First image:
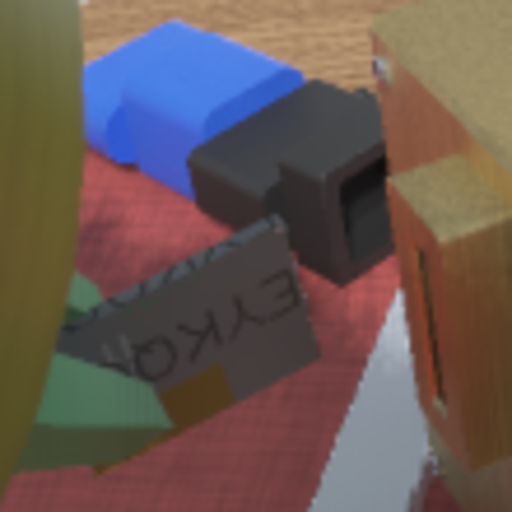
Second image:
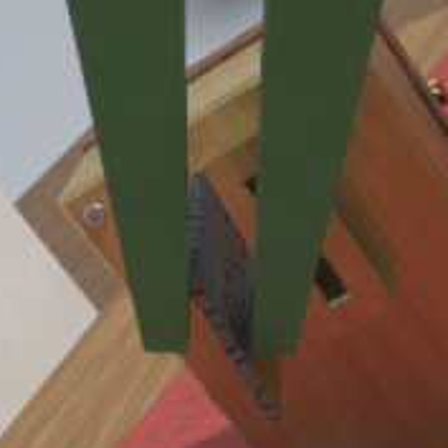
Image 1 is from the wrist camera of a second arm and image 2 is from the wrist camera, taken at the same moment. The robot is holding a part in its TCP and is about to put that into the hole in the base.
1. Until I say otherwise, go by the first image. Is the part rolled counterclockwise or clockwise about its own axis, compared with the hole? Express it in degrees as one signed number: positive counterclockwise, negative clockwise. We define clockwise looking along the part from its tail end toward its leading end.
-8

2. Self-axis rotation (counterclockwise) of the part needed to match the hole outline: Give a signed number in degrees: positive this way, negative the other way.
+8

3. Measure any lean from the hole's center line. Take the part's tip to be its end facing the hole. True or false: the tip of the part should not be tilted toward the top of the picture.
True

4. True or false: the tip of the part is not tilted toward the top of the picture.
False

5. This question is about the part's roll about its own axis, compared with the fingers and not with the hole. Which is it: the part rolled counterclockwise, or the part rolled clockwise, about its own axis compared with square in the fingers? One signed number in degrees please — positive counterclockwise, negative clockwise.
+28

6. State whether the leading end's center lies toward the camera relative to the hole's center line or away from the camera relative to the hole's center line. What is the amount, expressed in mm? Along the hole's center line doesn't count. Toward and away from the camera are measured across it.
Toward, 4 mm

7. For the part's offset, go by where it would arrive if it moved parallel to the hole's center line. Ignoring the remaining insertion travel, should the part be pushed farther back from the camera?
Yes.

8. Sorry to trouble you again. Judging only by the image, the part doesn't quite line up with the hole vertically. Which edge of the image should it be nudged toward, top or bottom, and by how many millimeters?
Bottom, 10 mm
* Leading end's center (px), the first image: (300, 288)
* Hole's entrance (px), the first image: (428, 330)
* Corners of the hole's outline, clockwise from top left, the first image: (410, 240), (423, 255), (444, 414), (432, 398)
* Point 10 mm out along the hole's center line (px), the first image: (354, 357)
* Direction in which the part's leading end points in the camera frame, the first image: [0.83, -0.45, 0.33]
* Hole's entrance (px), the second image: (296, 240)
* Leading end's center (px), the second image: (234, 236)
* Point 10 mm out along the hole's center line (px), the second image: (292, 267)
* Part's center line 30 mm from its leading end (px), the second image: (235, 345)
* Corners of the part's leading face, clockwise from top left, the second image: (191, 175), (203, 169), (275, 294), (263, 299)
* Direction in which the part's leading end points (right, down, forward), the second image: [0.02, -0.53, 0.85]
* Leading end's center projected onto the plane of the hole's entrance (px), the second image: (245, 199)
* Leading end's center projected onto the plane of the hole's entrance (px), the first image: (408, 249)

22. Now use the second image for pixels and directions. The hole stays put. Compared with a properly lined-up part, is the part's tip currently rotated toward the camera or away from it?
The tip is rotated 2° toward the camera.

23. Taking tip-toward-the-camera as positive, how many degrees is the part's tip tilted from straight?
2 degrees
